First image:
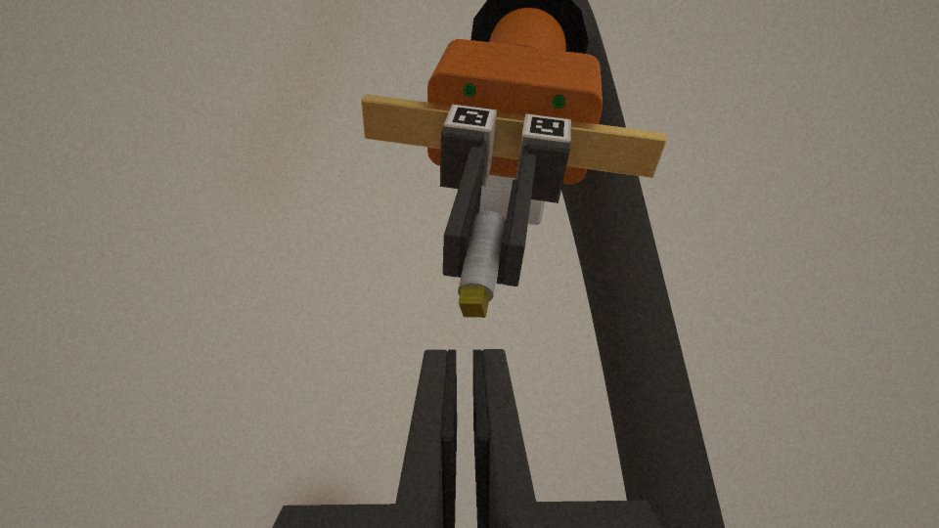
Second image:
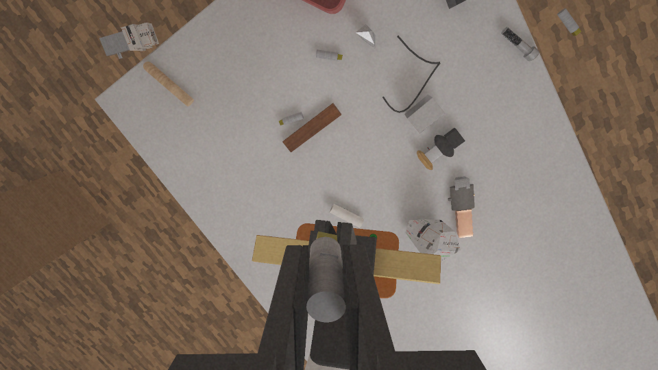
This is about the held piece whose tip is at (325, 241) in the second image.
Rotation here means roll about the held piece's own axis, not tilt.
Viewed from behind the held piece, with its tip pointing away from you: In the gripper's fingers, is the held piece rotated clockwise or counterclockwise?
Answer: Clockwise
